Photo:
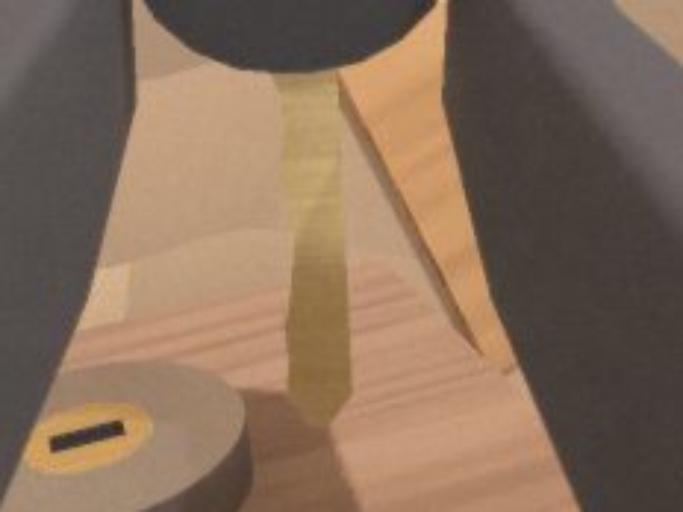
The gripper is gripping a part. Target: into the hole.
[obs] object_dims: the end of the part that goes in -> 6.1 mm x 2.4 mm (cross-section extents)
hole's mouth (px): (87, 436)
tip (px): (318, 417)
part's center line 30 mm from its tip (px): (300, 93)
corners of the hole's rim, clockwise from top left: (48, 438), (121, 419), (126, 434), (51, 454)
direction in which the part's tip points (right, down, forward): [0.06, 0.96, 0.26]
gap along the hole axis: 2.0 mm
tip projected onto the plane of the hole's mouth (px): (321, 439)
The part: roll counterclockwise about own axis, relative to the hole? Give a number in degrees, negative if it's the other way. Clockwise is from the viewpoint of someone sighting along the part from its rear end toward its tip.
-16.6
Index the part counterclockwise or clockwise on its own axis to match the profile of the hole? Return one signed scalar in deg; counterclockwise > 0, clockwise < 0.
16.6
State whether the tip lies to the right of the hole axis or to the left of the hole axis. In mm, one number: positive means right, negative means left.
20.6
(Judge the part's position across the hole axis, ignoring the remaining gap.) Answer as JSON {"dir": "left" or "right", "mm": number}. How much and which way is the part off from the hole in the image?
{"dir": "right", "mm": 20.6}
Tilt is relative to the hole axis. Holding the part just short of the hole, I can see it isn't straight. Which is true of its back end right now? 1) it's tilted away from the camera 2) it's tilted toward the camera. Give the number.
2
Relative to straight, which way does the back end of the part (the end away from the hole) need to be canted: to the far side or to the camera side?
Far side
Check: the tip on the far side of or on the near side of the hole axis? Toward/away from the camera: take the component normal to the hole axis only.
near side
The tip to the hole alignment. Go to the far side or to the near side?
far side
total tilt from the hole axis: 6.5 degrees
